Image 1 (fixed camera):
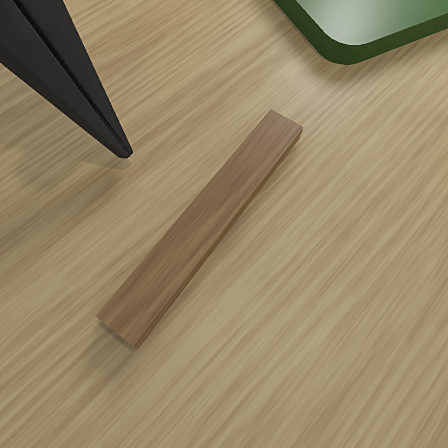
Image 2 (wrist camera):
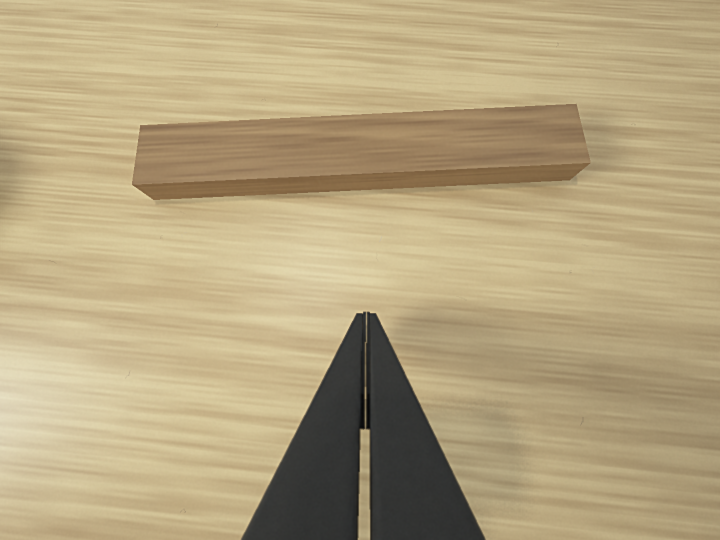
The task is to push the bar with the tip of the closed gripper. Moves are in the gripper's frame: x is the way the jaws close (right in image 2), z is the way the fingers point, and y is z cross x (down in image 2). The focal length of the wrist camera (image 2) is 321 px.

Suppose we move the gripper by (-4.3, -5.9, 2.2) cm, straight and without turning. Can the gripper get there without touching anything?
Yes

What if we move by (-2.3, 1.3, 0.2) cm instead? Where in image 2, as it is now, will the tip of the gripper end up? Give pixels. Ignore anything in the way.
(308, 349)
